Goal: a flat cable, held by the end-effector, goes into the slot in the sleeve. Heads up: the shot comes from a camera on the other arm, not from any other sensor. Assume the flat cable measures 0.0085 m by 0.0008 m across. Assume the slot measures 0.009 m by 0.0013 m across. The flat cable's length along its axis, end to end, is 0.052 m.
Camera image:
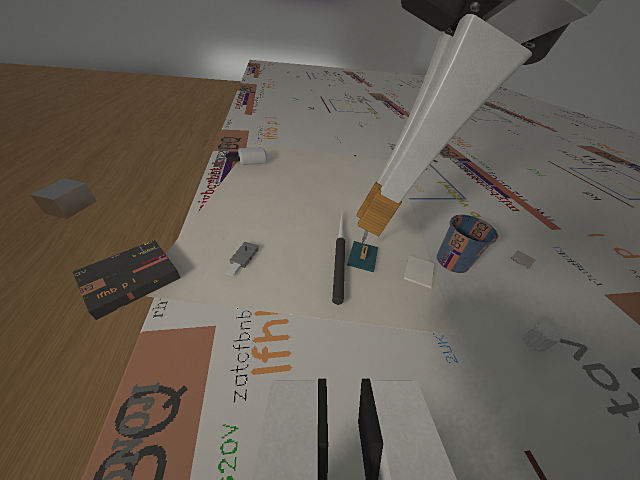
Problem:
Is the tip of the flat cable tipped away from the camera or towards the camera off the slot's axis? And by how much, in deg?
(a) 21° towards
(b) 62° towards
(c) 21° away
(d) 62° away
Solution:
c

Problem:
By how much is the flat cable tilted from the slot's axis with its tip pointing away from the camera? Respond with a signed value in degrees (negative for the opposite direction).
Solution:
+21

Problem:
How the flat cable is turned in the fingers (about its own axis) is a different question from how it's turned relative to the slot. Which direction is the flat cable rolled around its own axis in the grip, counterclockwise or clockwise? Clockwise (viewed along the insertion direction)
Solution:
Clockwise

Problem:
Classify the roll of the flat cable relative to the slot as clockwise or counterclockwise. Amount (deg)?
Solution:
Unclear from this view: probably between 39° clockwise and 0°. I'd look again from closer, or from another side.

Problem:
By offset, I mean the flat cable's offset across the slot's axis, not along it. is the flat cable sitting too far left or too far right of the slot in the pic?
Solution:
too far left

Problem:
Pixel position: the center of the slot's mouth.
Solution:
[364, 249]

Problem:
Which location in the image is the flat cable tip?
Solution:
[363, 241]

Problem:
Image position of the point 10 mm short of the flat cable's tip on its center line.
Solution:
[364, 236]

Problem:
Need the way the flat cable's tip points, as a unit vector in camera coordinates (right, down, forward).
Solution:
[0.02, 0.47, 0.88]

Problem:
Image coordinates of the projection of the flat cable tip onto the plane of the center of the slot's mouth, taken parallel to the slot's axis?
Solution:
[361, 249]

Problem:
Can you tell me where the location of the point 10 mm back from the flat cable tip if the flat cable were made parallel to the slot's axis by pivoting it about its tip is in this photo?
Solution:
[365, 233]

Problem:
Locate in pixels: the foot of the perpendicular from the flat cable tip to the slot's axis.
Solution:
[367, 242]
